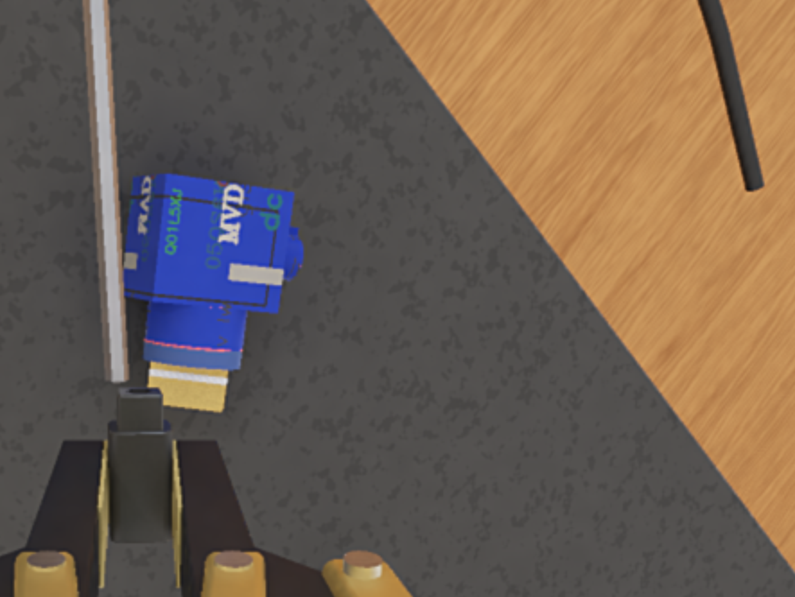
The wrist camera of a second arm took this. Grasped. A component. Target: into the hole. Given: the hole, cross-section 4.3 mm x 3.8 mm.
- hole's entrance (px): (139, 390)
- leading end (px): (117, 381)
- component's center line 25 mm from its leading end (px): (108, 225)
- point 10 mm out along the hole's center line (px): (139, 327)
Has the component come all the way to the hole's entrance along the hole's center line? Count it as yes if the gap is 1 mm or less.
yes
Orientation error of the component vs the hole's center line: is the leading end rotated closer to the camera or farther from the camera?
closer
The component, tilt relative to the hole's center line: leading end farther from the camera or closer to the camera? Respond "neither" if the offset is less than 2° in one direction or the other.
closer
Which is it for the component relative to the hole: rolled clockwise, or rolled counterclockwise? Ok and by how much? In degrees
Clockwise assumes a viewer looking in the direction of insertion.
Hard to tell from this view: somewhere between 24° clockwise and 12° counterclockwise. I'd look again from closer, or from another side.
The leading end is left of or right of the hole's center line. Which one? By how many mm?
4 mm left
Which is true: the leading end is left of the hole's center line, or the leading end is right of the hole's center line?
left
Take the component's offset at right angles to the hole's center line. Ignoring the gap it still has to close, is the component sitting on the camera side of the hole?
No
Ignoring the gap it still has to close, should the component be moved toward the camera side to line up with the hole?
Yes
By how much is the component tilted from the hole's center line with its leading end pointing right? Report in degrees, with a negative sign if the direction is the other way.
3
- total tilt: 6°
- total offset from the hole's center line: 7 mm
